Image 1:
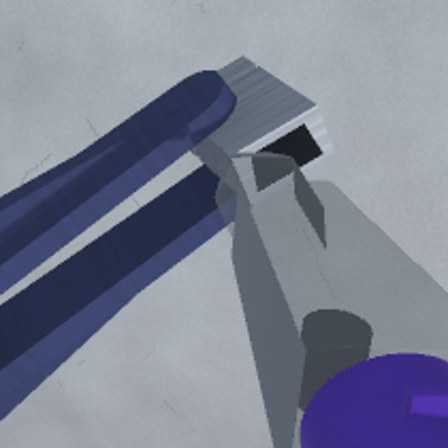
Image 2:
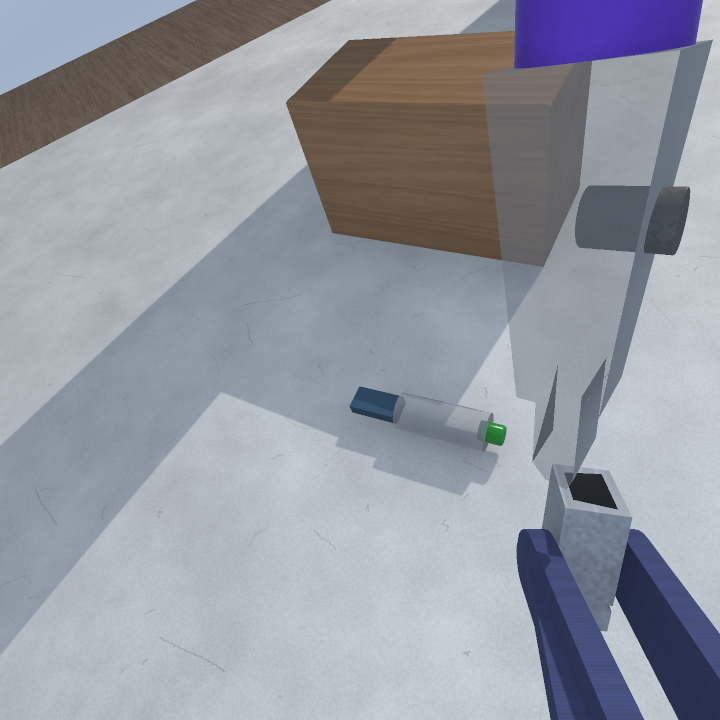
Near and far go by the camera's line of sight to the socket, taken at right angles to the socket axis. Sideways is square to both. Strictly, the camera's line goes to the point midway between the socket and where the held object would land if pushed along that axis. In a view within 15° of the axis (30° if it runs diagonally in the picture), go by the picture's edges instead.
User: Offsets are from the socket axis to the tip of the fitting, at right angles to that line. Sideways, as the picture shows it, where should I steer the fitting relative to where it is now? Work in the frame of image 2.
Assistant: Further right
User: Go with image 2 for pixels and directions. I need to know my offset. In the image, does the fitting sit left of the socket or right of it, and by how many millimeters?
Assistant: Left of it, 5 mm
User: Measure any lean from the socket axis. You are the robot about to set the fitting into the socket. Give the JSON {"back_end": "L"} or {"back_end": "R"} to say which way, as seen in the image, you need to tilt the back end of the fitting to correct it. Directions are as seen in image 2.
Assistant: {"back_end": "R"}
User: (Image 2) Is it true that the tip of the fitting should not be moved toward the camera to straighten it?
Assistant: No
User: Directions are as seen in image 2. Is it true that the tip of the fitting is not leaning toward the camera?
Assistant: Yes
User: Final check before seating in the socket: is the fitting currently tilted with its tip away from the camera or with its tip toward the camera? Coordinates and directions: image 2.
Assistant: It is tilted with its tip 15° away from the camera.
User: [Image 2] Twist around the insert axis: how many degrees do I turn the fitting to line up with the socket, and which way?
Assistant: 26°, counterclockwise
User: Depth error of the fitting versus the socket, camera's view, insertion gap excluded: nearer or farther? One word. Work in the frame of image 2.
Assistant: nearer
